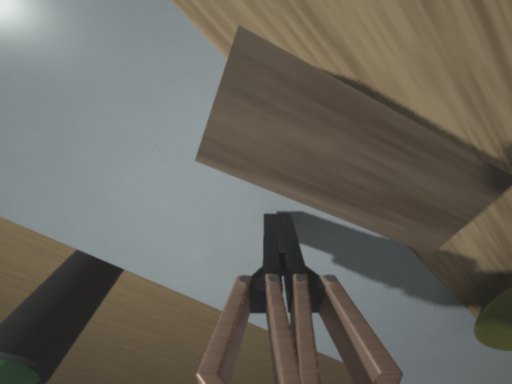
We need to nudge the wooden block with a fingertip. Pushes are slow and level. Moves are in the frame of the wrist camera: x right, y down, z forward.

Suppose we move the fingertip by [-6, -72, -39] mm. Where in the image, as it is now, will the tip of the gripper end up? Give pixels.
[272, 114]

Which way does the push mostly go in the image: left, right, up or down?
up

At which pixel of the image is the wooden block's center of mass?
[339, 151]

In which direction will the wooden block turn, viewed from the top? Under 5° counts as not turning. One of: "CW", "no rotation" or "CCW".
CW
